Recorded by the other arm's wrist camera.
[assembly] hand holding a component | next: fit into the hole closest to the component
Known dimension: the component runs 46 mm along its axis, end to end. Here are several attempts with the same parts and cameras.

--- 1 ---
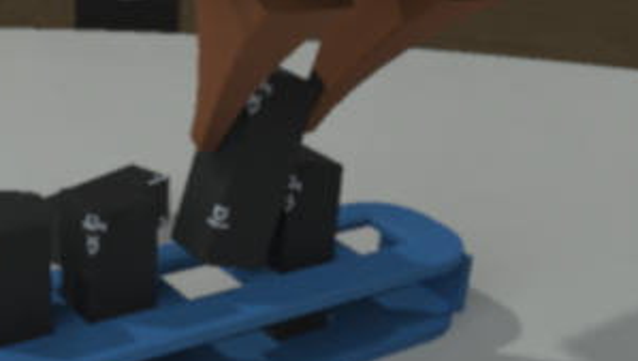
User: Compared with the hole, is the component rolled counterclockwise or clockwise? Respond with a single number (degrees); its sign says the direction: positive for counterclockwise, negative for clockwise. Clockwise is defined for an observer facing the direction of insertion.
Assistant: -2
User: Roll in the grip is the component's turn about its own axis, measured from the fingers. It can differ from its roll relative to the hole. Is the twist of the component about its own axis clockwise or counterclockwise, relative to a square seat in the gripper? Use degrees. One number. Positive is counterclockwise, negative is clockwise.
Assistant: -2
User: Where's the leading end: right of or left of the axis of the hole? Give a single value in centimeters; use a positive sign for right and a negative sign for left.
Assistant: 0.26
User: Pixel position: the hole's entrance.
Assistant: [203, 272]
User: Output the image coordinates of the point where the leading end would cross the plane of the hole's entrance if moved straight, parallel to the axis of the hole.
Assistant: [213, 280]
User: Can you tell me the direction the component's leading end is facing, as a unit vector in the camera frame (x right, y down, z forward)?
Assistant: [-0.30, 0.91, 0.29]
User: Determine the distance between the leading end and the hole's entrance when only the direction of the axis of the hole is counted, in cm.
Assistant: 0.69 cm

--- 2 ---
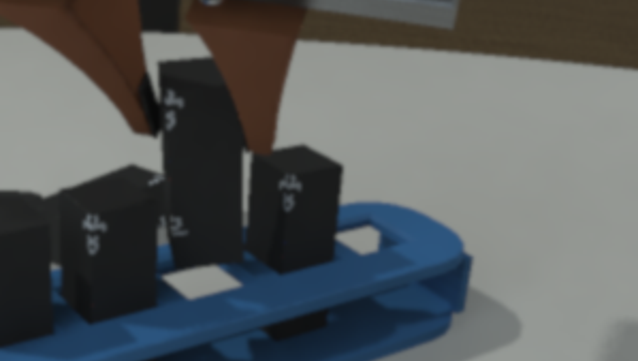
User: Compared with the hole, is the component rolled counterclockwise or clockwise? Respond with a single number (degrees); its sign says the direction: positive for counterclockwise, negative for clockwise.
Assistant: -23
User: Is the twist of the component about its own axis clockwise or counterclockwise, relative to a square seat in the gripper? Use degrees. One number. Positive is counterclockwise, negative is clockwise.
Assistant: 28
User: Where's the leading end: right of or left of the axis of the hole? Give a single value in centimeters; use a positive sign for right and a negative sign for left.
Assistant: 0.00
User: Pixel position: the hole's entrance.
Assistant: [203, 272]
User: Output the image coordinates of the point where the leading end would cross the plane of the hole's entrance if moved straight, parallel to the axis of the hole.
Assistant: [203, 273]
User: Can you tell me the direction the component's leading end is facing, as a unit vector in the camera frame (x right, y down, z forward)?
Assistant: [-0.01, 0.83, 0.56]
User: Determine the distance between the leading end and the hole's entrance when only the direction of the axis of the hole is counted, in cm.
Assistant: 0.66 cm

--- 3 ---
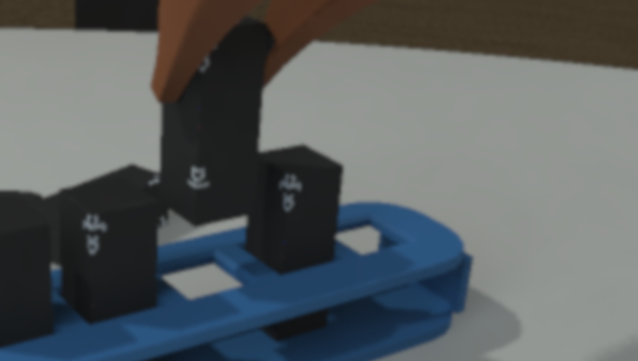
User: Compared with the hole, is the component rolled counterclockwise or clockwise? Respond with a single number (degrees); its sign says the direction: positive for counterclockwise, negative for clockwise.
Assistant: 0
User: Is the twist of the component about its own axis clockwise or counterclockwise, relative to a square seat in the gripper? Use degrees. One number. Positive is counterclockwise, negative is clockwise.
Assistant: 0
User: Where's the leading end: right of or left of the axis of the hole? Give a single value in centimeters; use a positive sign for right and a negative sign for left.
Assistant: 0.00
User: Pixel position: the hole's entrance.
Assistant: [203, 272]
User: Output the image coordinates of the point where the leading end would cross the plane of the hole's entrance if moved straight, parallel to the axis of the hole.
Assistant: [203, 272]
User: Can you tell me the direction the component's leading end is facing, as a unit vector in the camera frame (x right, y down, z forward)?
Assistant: [-0.08, 0.89, 0.45]
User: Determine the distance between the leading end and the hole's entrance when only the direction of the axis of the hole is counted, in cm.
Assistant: 1.72 cm

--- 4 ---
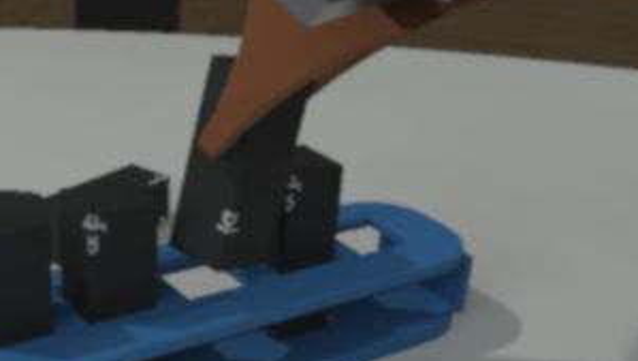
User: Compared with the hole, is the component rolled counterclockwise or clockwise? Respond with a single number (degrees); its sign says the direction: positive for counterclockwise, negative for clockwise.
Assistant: 12
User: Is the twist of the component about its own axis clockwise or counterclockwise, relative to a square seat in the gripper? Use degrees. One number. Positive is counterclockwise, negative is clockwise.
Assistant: -13
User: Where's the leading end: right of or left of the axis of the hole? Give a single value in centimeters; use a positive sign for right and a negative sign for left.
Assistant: 0.31
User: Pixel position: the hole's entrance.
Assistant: [203, 272]
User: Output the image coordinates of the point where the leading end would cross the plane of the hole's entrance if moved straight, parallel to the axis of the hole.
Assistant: [215, 287]
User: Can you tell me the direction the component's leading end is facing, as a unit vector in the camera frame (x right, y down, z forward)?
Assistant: [-0.24, 0.91, 0.33]
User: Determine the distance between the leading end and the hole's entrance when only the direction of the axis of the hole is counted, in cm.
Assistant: 0.84 cm

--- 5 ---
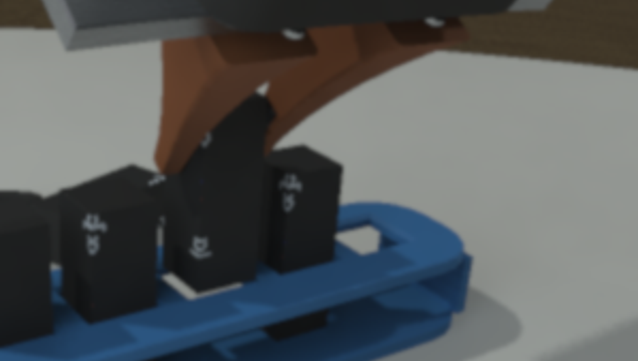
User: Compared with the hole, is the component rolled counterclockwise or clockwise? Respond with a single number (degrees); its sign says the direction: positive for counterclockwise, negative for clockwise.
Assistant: 0
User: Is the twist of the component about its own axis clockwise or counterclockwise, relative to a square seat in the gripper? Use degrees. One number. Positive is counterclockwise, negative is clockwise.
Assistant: 0
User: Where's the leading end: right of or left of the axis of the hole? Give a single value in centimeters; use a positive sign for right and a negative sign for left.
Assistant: 0.12
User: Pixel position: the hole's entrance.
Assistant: [203, 272]
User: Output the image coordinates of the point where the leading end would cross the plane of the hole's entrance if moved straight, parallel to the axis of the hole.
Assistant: [208, 276]
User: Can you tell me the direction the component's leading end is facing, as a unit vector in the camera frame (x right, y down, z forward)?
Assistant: [-0.08, 0.89, 0.45]
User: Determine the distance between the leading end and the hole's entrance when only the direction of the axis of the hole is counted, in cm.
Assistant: 0.07 cm

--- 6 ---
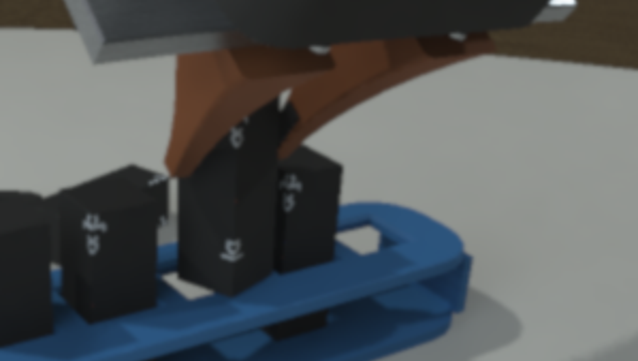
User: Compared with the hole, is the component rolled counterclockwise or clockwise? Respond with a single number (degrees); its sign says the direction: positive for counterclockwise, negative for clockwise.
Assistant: 21
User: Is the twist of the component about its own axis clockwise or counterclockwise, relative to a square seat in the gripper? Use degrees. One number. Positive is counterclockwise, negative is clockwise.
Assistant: 21
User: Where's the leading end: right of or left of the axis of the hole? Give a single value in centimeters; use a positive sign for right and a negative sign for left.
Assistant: 0.53
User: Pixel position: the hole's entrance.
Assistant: [203, 272]
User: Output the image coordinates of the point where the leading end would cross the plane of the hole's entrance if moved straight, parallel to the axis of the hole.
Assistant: [224, 280]
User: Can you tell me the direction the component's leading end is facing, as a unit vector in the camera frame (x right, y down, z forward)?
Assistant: [-0.05, 0.90, 0.42]
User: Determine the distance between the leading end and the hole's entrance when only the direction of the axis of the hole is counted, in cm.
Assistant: 0.06 cm

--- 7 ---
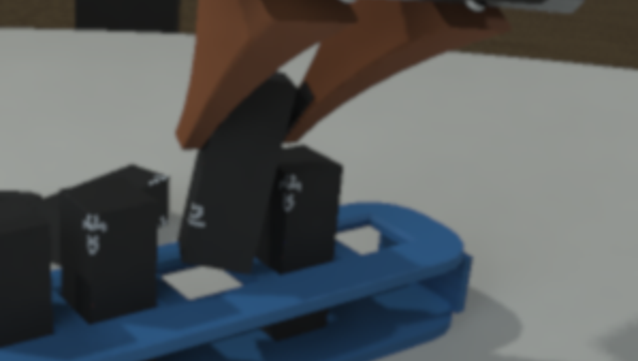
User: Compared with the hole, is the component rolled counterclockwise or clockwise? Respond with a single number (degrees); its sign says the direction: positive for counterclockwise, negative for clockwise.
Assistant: -28
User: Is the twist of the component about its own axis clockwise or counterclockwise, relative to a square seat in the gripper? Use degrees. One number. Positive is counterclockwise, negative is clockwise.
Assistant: -28
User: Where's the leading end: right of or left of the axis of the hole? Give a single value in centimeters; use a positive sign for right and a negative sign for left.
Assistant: 0.21
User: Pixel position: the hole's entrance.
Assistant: [203, 272]
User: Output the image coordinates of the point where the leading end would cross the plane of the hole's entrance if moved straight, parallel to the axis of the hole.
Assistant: [211, 276]
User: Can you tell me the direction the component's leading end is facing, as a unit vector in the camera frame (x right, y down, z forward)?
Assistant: [-0.24, 0.92, 0.32]
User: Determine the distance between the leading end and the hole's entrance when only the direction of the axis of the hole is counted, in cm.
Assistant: 0.51 cm

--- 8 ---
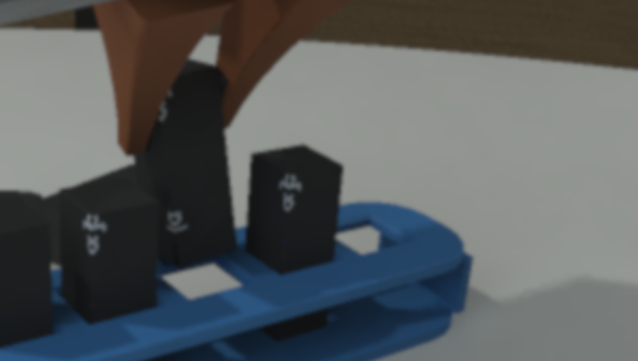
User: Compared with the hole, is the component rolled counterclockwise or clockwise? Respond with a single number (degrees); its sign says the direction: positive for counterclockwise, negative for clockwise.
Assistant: 0
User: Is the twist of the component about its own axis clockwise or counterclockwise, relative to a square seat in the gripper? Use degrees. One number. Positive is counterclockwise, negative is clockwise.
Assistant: 0
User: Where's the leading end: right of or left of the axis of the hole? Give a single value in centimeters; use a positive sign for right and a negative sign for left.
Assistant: -0.31
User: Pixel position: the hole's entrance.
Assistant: [203, 272]
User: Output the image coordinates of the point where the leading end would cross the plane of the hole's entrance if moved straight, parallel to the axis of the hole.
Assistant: [191, 262]
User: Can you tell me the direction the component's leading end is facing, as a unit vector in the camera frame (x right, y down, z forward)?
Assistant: [0.08, 0.90, 0.42]
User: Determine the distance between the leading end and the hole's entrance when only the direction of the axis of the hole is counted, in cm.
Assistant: 0.35 cm
